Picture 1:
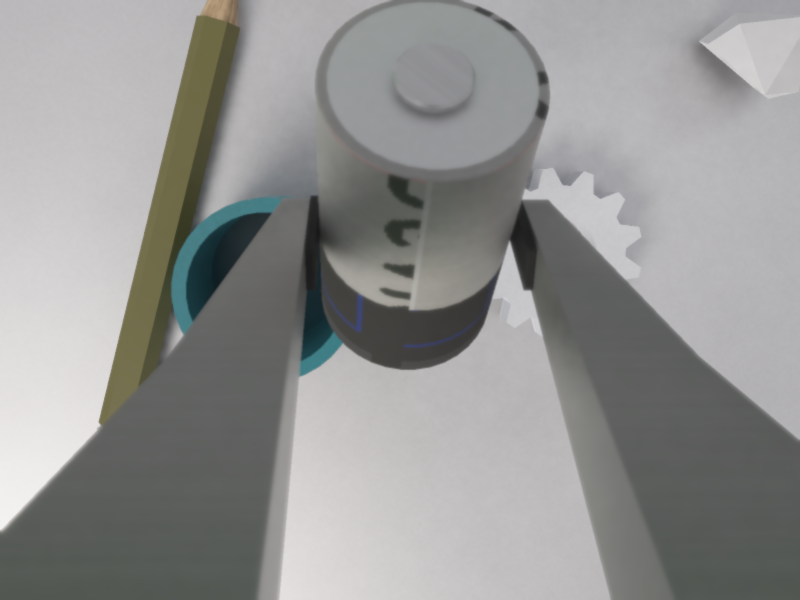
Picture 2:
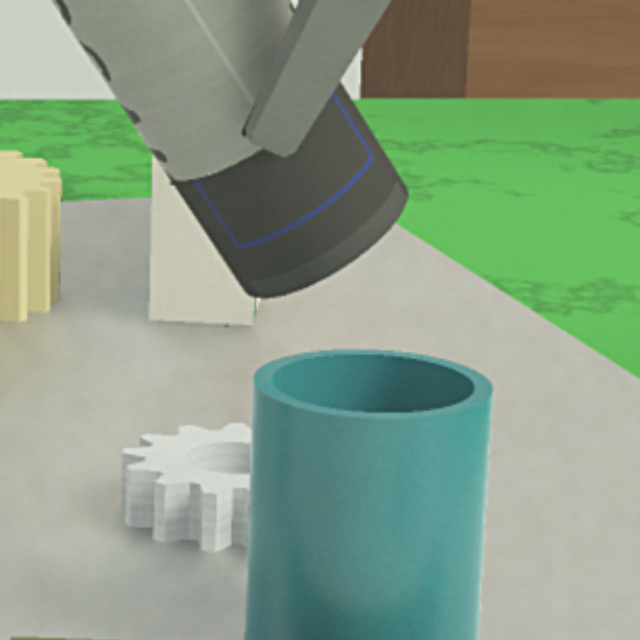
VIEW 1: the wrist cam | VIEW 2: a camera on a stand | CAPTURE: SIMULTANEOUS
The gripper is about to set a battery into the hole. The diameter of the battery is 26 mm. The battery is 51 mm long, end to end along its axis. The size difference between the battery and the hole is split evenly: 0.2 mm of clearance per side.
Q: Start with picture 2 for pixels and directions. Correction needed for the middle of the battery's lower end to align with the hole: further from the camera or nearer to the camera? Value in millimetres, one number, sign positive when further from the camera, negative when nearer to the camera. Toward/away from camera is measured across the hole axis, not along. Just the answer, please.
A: -21.4

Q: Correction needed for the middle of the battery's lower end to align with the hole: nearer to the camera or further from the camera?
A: Nearer

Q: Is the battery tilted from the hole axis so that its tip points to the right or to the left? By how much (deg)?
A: Right, 33°

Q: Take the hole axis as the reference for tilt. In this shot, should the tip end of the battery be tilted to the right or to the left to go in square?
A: It should be tilted to the left.

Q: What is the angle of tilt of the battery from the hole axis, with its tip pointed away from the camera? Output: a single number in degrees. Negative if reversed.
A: +10

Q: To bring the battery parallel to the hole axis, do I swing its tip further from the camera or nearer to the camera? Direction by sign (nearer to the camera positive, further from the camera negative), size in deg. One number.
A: +10

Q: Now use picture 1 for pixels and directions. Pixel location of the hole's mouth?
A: (265, 291)

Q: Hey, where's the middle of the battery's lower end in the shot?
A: (405, 293)

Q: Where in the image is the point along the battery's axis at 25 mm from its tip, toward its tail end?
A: (417, 205)

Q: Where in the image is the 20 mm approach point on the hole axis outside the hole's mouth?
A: (256, 306)

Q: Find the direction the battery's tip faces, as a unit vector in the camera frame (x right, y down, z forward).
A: [-0.06, 0.46, 0.89]

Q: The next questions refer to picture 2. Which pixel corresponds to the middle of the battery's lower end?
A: (326, 240)

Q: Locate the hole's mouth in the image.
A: (373, 382)

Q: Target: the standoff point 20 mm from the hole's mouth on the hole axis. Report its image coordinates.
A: (380, 232)

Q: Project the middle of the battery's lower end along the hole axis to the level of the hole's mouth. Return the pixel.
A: (322, 335)

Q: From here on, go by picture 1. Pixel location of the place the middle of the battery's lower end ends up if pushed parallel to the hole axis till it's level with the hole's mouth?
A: (400, 285)
